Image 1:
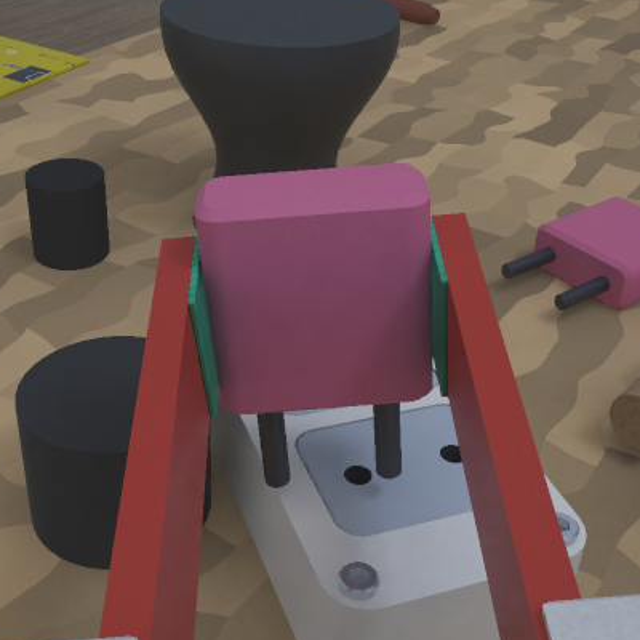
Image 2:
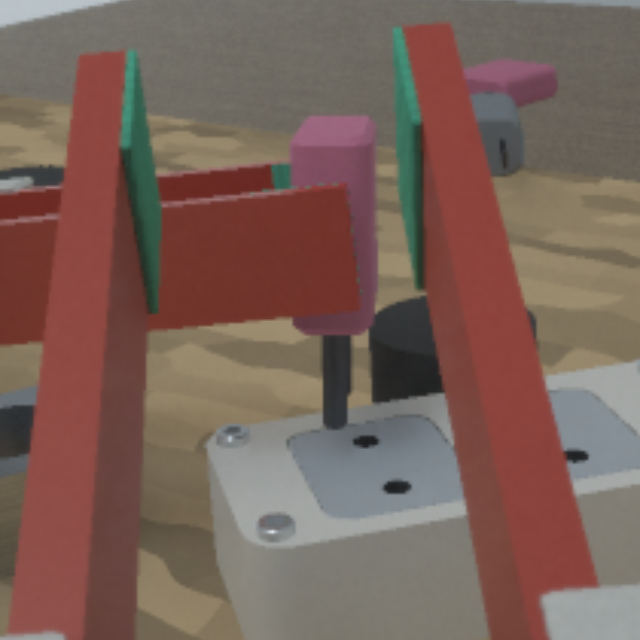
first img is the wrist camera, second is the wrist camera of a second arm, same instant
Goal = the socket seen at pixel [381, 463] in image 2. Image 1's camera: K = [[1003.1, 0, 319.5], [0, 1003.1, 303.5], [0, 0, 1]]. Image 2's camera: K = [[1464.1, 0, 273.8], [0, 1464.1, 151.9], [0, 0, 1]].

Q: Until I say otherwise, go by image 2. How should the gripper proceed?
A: Tilt the grasped object's upper end 3° left and 6° closer to the camera, pivoting on its tip. Turn it 18° counterclockwise, as seen from its upper end. Move the grasped object 7.3 mm right and 14.4 mm closer to the camera. Then push it straight in.
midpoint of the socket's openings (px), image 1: [406, 464]
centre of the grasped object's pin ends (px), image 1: [333, 477]
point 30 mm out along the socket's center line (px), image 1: [424, 326]
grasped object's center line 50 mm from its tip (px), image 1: [312, 210]
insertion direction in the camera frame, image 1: [-0.05, 0.84, 0.54]
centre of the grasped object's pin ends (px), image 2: [338, 409]
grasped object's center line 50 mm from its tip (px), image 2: [335, 146]
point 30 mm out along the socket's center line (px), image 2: [371, 306]
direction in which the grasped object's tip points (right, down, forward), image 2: [0.02, 0.99, 0.14]
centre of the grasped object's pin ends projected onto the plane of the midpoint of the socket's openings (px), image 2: [339, 430]
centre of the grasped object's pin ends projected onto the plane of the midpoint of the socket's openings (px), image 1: [332, 495]
